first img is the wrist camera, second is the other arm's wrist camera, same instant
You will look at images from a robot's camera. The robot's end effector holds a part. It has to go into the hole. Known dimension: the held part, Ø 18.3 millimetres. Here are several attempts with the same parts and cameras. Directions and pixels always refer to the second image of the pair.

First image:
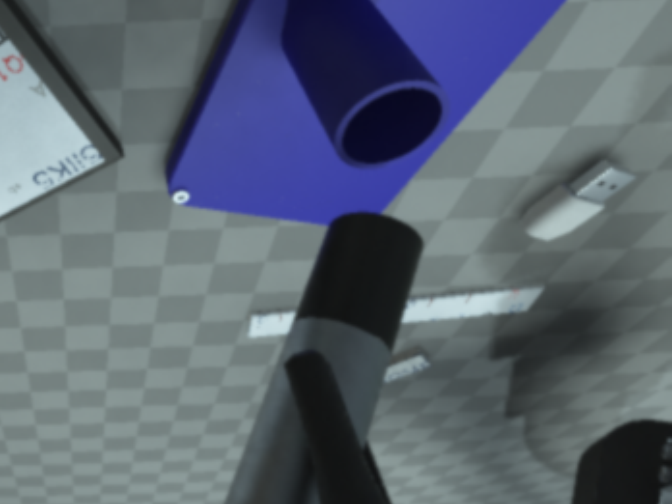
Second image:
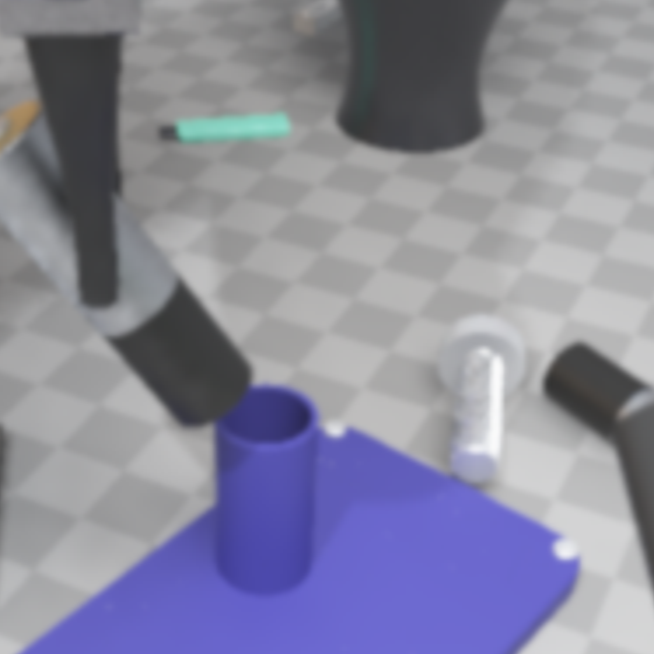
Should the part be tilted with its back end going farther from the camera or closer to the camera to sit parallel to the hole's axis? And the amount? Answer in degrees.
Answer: 0°

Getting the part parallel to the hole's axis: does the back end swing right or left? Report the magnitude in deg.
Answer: Right, 33°

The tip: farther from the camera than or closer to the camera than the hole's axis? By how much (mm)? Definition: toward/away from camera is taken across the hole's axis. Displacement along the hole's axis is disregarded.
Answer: Closer, 13 mm

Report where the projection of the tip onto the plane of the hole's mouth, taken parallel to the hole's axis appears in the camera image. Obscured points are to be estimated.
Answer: [215, 456]

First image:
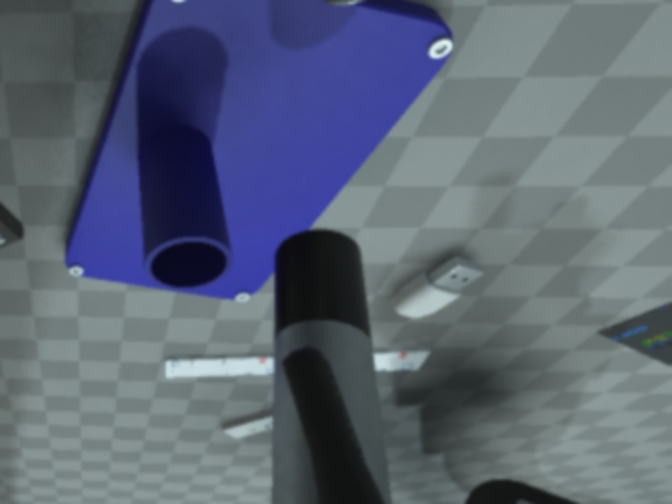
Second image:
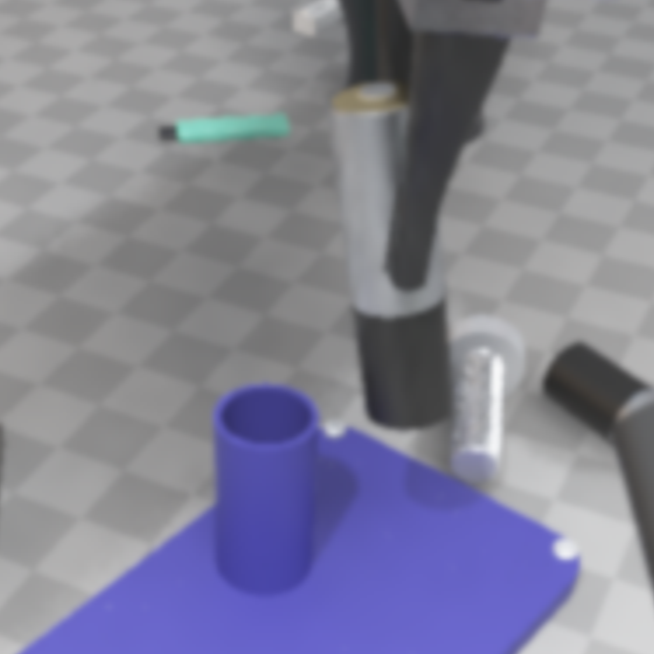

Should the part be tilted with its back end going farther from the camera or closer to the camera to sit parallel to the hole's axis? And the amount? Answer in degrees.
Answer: Closer, 7°

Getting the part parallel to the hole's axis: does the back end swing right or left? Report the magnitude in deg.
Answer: Right, 10°

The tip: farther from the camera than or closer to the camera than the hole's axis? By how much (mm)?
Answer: Closer, 1 mm

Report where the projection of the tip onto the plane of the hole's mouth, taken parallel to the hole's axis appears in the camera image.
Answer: [408, 427]

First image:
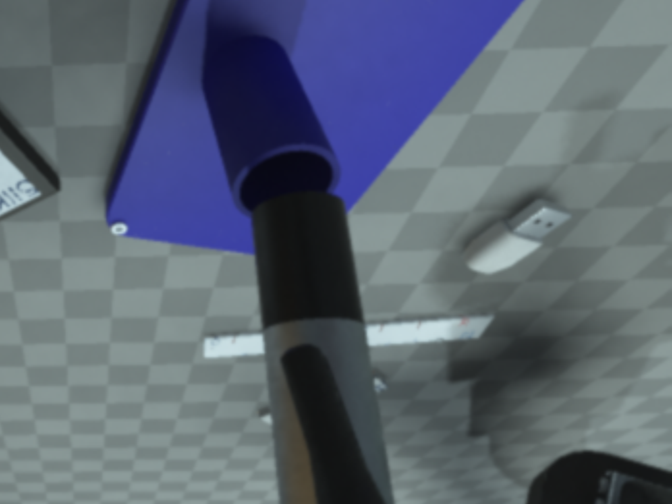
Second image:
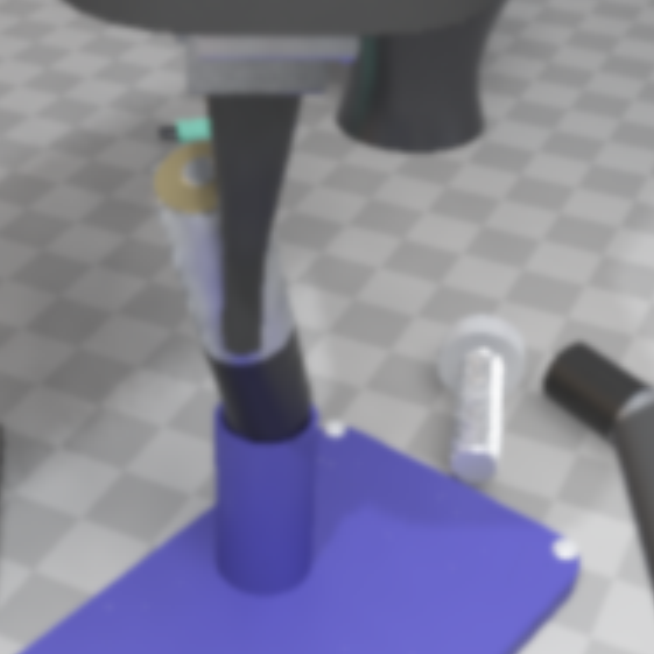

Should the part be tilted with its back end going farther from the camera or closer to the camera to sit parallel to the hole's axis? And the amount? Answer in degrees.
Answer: Farther, 17°

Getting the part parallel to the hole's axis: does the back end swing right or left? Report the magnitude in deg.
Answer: Right, 10°

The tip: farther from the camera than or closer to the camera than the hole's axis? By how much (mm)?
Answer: Closer, 3 mm

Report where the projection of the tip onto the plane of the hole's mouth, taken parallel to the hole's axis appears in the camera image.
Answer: [268, 423]
